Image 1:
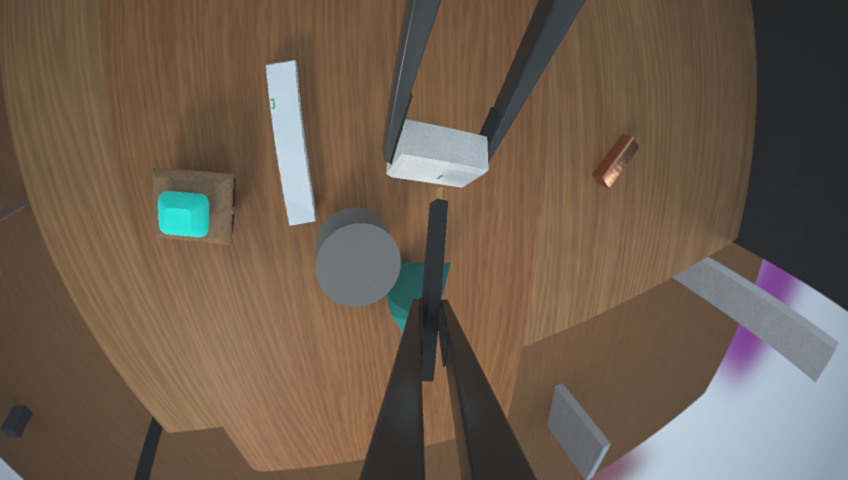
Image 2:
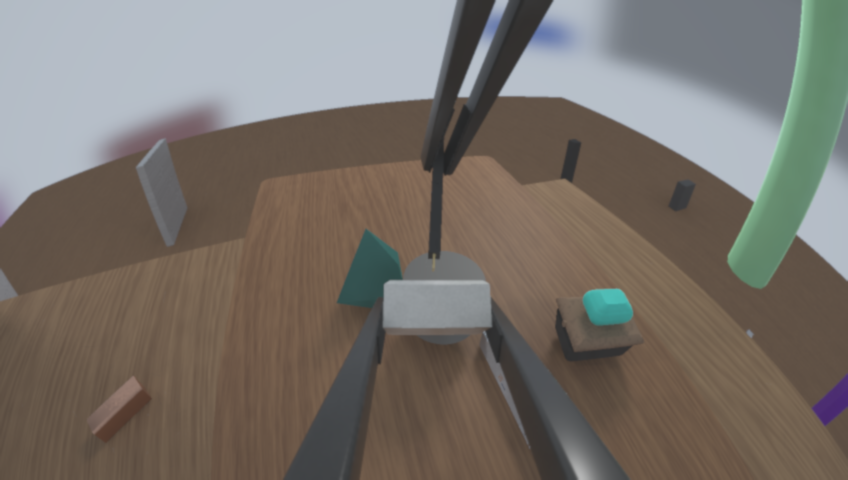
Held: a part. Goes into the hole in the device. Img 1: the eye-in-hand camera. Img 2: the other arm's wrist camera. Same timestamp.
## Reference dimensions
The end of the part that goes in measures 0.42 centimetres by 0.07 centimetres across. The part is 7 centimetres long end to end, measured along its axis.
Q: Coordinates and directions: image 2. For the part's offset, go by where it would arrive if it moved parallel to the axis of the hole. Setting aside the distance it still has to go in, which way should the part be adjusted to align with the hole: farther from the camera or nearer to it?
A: Farther
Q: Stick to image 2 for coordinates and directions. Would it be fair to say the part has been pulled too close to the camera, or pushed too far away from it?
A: pulled
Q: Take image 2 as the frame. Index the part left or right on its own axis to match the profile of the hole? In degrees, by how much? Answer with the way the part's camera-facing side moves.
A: Can't tell exactly from this view: probably between 4 degrees left and 35 degrees right. A closer look or another angle would help.
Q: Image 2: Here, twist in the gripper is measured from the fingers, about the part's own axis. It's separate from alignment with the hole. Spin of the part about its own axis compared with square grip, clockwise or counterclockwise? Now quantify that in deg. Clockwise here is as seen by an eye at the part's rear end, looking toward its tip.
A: Unclear from this view: probably between 42 degrees clockwise and 3 degrees clockwise. I'd look again from closer, or from another side.
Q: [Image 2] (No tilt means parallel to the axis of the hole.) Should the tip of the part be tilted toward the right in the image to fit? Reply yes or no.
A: yes
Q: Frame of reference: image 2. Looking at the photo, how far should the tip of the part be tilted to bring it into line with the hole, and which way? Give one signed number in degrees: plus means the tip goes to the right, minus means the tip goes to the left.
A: 3°
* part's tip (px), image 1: (439, 188)
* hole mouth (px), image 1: (439, 177)
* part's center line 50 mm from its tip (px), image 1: (429, 323)
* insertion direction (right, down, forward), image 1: [0.03, -0.99, 0.16]
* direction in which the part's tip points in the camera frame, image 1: [0.09, -0.98, 0.18]
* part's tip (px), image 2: (433, 269)
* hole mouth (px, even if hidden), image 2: (429, 287)
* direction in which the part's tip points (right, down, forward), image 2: [-0.06, 0.93, -0.37]
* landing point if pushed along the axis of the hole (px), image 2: (433, 285)
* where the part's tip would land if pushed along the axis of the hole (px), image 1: (439, 174)
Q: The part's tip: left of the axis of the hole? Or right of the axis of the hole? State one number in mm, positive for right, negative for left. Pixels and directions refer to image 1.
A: 0.0
